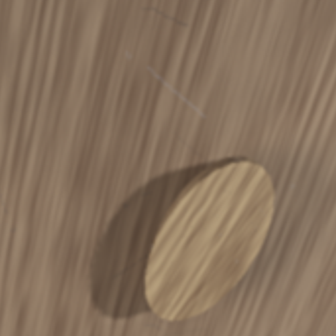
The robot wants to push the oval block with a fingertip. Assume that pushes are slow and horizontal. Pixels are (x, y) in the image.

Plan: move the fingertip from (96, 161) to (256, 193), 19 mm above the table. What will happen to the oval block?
It slides, and turns clockwise by about 40° (seen from above).
